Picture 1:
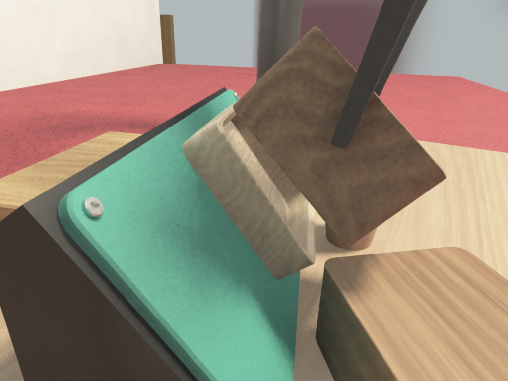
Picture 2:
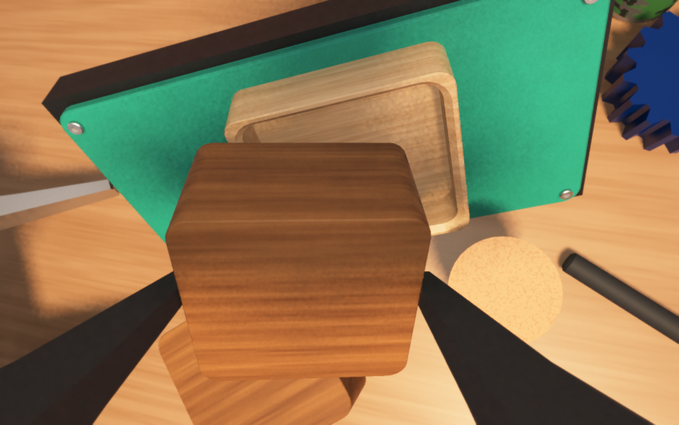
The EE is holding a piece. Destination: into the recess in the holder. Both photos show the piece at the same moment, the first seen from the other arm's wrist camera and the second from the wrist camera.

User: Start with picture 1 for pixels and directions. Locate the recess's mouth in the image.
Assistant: (277, 168)

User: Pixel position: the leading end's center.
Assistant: (301, 169)

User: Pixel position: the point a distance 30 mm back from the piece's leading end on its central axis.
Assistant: (366, 115)

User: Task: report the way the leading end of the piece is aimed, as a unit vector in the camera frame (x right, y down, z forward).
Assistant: [-0.72, 0.62, 0.30]

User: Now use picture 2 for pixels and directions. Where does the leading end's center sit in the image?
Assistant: (303, 226)

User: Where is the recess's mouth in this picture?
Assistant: (359, 184)

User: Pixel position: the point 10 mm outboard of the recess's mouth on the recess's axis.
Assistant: (360, 207)

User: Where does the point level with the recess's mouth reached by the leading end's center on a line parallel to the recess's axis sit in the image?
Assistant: (305, 195)

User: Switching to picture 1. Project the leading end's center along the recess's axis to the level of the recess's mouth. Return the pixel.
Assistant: (273, 185)

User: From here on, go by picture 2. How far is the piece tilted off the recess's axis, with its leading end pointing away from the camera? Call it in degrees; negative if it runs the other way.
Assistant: +10

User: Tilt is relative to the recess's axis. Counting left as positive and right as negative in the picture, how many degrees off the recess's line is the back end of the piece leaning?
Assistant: -2°

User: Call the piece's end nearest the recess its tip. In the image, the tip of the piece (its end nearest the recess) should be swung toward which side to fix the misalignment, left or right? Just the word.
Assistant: right

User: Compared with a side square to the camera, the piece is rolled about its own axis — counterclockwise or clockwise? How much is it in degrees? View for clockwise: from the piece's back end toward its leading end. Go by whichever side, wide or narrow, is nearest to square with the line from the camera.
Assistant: Counterclockwise, 2 degrees

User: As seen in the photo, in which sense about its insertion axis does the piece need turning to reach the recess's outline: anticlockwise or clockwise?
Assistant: anticlockwise

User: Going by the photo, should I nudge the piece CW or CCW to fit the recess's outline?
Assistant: Nudge it 17° CCW.

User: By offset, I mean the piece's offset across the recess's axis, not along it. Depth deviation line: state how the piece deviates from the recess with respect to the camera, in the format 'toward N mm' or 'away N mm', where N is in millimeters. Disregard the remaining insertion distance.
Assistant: away 5.2 mm

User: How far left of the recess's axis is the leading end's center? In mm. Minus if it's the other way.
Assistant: +17.3

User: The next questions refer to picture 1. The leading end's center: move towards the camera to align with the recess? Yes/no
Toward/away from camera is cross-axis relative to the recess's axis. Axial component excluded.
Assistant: No

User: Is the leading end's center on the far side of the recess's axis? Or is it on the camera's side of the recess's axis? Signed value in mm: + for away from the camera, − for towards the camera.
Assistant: -17.4
